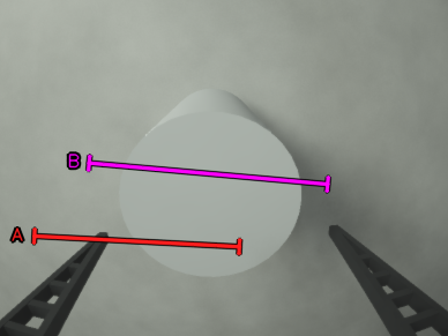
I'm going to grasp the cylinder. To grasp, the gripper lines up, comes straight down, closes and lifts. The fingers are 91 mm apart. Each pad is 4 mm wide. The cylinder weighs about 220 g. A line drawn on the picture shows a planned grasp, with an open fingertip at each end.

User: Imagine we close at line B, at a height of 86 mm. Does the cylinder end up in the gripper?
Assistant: Yes
